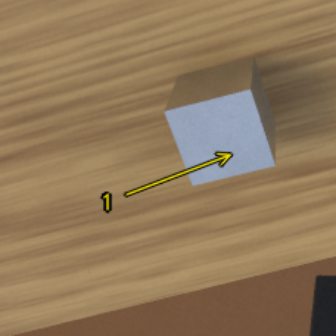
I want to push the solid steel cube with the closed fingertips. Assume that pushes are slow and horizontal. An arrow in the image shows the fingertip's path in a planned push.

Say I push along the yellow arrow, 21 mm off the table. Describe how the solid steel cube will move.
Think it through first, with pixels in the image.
The push goes from [126, 194] to [230, 155].
In the image, it goes mostly right.
The center of mass is at [224, 118]. Projected to the push's height, it's at [222, 129].
The push's line passes below the center of mass.
Pushing right, below the center of mass, turns it counterclockwise.
Answer: It slides, and turns counterclockwise by about 50° (seen from above).
